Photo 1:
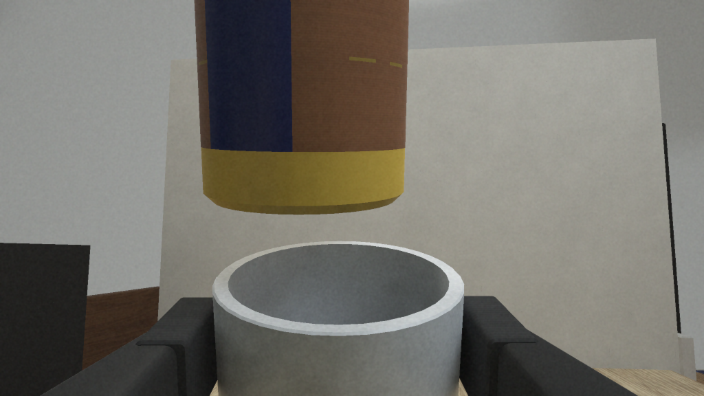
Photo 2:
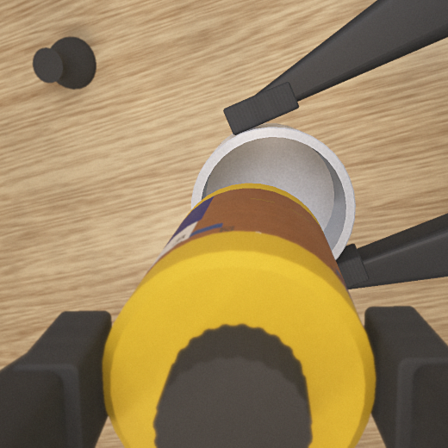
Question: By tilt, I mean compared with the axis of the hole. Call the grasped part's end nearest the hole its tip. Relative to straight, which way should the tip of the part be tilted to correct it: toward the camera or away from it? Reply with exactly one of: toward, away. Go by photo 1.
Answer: away
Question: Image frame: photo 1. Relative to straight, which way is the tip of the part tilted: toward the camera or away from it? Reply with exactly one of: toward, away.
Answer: toward
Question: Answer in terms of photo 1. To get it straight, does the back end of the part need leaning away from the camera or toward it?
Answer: Toward the camera
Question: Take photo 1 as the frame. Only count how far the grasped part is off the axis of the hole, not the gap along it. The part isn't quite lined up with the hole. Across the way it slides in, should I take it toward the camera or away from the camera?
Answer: toward
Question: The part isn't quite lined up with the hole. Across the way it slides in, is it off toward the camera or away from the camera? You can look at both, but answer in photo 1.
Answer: away
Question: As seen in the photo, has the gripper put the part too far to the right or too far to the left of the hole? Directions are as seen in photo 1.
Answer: It has put it too far to the left.
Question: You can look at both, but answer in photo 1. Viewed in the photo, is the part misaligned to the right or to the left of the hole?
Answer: Left
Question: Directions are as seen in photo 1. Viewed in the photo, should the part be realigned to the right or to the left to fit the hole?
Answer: Right
